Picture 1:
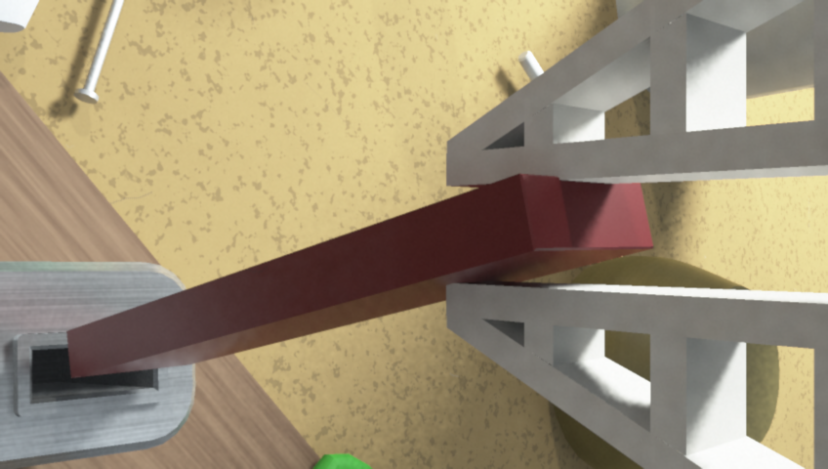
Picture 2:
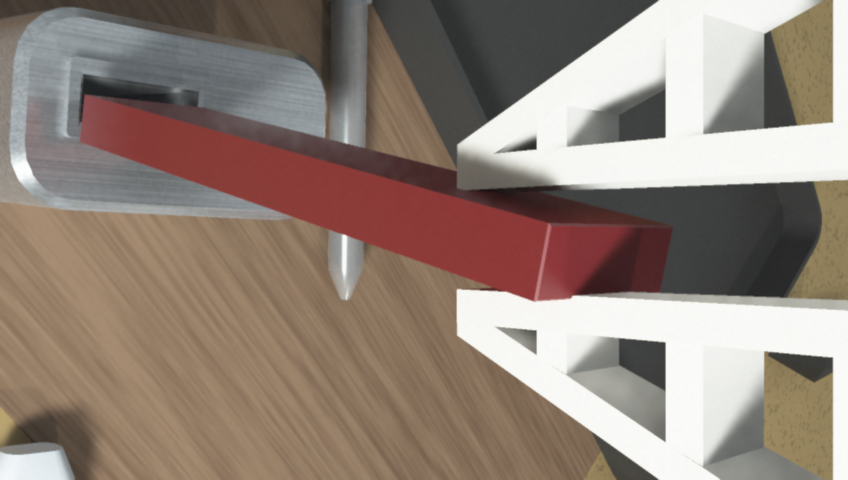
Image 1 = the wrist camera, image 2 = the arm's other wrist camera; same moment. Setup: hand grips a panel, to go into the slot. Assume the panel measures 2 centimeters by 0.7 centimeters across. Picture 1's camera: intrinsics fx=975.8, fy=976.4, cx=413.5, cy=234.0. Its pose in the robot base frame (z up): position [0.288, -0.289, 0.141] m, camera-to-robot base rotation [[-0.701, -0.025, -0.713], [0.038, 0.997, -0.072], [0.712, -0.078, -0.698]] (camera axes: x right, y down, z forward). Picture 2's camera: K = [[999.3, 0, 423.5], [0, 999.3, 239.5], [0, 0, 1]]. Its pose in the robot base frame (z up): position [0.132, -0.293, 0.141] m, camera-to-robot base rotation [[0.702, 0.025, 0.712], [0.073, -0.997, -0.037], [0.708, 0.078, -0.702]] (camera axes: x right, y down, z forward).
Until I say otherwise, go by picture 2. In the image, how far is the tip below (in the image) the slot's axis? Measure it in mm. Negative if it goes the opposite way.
2.7
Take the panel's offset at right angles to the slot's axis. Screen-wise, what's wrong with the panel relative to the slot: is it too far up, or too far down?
It's too far down on the screen.
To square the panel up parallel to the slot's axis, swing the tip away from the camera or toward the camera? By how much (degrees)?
toward, 1°
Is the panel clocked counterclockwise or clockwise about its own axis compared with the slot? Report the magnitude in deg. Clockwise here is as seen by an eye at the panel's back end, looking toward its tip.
counterclockwise, 1°
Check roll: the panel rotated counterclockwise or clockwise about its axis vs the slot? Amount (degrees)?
counterclockwise, 1°
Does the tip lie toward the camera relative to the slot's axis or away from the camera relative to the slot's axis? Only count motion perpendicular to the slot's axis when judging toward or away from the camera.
toward
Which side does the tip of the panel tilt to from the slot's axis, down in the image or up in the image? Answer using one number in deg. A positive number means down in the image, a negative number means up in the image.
-9
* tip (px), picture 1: [129, 349]
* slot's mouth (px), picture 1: [97, 369]
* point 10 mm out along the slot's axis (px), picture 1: [129, 371]
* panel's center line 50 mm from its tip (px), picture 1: [336, 288]
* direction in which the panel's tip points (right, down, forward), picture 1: [-0.70, 0.23, 0.68]
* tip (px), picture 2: [143, 123]
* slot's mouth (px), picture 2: [144, 106]
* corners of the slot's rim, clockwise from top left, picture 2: [85, 73], [201, 91], [198, 135], [82, 122]
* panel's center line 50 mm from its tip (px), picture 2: [351, 185]
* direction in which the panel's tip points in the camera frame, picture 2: [-0.69, -0.23, 0.69]
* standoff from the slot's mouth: 5.1 mm
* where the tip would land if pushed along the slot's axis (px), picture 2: [127, 123]
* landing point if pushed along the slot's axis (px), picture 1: [113, 348]
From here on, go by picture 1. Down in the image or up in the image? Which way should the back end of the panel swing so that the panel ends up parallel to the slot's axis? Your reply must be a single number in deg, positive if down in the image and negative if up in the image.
9
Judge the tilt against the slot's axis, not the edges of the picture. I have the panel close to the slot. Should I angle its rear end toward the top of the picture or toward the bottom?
Bottom
